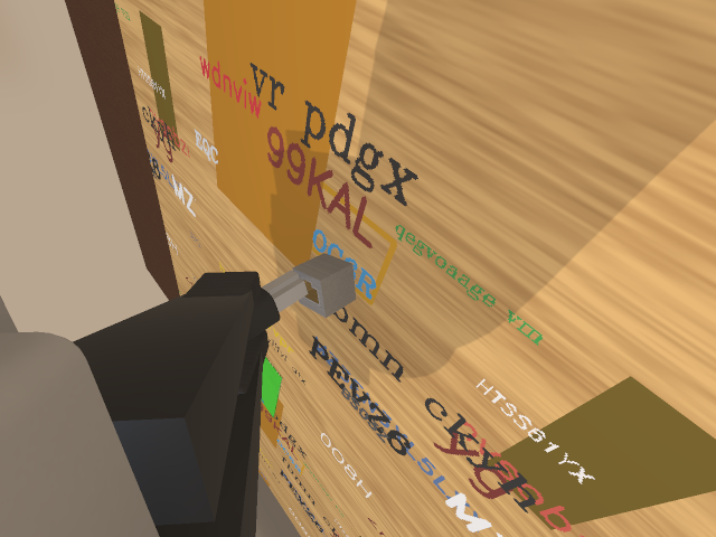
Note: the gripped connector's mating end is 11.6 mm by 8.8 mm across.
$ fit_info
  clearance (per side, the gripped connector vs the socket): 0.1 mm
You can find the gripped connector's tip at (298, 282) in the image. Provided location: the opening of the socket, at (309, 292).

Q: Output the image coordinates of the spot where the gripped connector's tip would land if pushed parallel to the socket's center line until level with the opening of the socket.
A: (301, 280)
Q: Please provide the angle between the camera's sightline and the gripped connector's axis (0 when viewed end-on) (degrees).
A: 68°
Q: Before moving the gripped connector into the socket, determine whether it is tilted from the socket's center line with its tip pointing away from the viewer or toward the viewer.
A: toward
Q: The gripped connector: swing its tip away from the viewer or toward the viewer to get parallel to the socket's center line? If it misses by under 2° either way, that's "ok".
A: away
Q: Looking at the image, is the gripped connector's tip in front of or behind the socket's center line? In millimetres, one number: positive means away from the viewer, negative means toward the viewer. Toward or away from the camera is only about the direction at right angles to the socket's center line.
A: 0.7
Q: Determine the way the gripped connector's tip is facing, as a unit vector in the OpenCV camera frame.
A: [0.71, -0.47, 0.52]
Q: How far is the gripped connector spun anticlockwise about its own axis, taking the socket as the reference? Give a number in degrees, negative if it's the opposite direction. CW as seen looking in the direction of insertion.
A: 0
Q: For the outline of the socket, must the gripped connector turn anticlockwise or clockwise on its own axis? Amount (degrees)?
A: 0°
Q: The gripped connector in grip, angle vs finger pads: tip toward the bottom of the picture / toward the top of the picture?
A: up
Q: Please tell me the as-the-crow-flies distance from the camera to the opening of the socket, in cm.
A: 14.1 cm
